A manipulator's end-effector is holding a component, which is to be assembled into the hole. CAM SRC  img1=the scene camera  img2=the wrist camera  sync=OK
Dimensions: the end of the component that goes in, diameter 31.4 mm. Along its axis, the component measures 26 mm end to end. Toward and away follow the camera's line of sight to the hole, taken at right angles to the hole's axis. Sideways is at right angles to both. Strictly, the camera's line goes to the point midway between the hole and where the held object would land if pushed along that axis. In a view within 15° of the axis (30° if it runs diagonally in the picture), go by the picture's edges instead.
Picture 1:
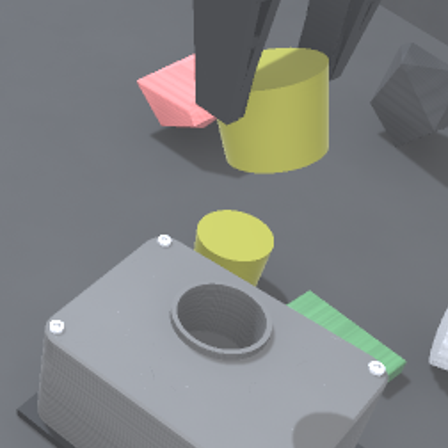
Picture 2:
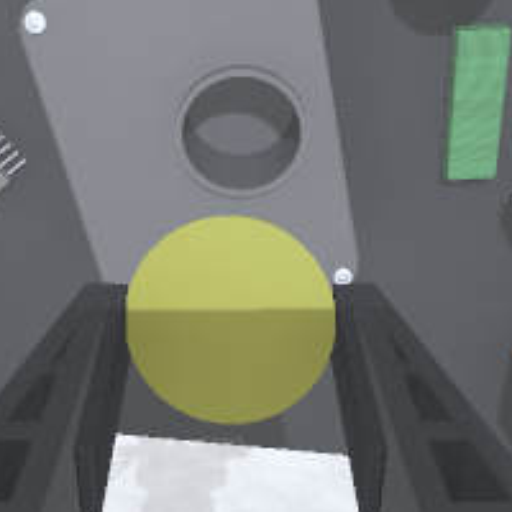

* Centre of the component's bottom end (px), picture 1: (276, 151)
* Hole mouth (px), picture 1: (221, 315)
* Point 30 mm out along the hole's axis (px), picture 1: (238, 255)
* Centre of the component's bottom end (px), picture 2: (240, 293)
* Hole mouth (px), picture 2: (241, 135)
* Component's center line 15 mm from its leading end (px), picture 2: (234, 308)
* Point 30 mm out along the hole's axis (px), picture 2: (242, 179)
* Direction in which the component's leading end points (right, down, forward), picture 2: [0.08, -0.15, 0.99]
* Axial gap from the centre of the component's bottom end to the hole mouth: 76.9 mm
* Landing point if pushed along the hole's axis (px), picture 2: (237, 146)
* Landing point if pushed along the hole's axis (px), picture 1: (225, 322)
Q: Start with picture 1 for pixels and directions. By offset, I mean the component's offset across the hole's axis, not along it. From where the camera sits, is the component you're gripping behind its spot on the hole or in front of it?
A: In front
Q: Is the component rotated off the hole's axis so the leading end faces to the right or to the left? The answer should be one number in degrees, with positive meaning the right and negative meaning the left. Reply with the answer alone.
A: +20
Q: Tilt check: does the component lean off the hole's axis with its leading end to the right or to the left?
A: Right
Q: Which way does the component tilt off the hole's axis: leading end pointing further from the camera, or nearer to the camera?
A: Nearer
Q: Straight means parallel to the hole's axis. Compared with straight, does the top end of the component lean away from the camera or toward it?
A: away
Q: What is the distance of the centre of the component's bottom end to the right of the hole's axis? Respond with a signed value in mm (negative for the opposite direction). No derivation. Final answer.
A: +2.1
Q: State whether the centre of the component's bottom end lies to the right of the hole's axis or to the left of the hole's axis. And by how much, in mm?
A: 2.1 mm right
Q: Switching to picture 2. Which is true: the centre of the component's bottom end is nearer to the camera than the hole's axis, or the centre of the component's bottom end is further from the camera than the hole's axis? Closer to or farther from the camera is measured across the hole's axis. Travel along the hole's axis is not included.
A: Further
